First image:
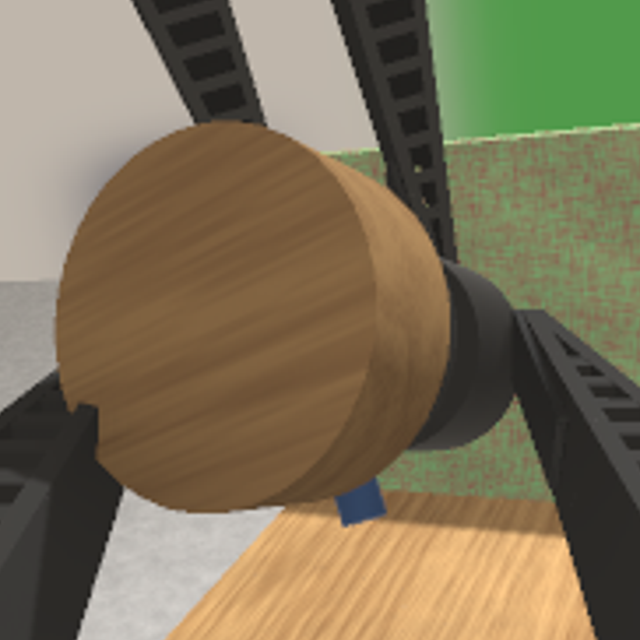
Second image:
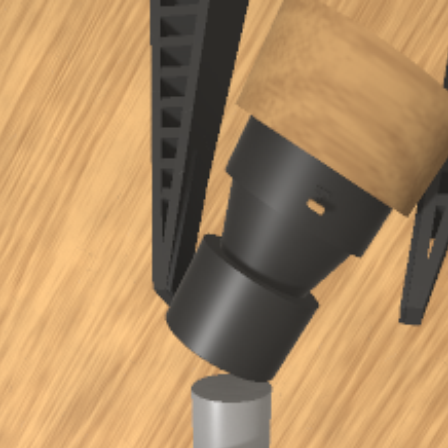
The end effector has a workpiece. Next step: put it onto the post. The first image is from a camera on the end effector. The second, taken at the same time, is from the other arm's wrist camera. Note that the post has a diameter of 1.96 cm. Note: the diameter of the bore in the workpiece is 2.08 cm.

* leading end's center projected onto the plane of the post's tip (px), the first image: [428, 364]
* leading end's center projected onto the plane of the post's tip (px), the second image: [221, 374]
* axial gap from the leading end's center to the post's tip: 7.5 mm
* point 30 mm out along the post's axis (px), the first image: [411, 273]
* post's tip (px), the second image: [231, 387]
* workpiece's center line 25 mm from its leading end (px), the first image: [365, 344]
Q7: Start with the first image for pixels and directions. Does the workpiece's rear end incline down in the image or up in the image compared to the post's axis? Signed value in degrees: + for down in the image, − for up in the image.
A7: 5
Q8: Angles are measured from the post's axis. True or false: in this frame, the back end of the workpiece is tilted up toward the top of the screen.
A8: False
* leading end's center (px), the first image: [433, 356]
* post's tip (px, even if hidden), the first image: [398, 318]
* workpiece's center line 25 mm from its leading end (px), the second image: [273, 252]
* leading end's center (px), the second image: [221, 345]
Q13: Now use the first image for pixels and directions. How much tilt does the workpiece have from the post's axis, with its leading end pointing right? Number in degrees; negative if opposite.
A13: 28
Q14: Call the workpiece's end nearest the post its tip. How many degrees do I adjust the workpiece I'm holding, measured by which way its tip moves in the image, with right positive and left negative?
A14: -28°
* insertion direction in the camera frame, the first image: [0.03, 0.17, 0.99]
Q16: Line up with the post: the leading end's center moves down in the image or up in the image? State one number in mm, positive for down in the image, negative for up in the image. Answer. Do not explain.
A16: -8.2
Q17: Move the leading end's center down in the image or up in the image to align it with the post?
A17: up
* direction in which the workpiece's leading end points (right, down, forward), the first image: [0.50, 0.06, 0.86]
